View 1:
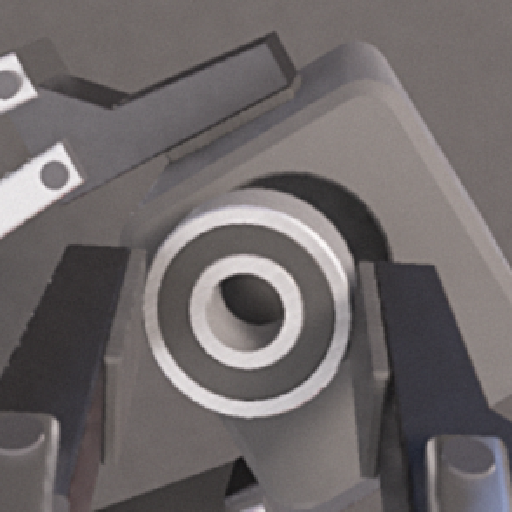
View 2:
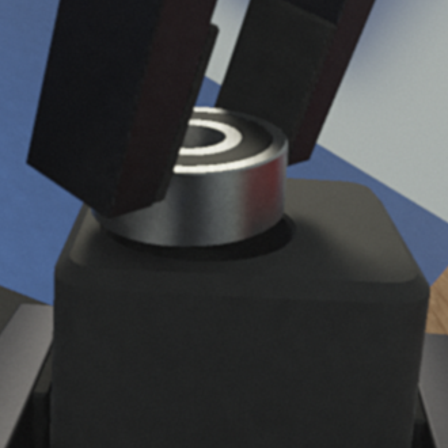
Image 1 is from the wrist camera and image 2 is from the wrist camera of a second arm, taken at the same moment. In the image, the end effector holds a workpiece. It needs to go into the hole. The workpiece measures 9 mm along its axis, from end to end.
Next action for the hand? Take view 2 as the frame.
Tilt the workpiece's tail end 3° to the right and 4° away from the viewer, pivoting on its leading end. Move the workpiece 1.5 mm to the right and 3.8 mm away from the viewer. Then slide it straight in.
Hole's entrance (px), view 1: (290, 273)
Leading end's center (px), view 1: (257, 287)
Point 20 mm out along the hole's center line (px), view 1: (284, 328)
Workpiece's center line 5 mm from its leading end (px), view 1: (250, 301)
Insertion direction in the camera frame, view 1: [0.03, -0.04, 1.00]
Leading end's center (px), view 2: (188, 202)
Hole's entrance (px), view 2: (199, 222)
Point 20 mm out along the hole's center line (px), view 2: (208, 76)
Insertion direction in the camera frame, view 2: [-0.07, 0.97, 0.22]
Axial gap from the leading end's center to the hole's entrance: 4.0 mm
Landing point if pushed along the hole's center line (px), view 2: (186, 231)
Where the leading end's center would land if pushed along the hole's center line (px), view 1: (259, 277)
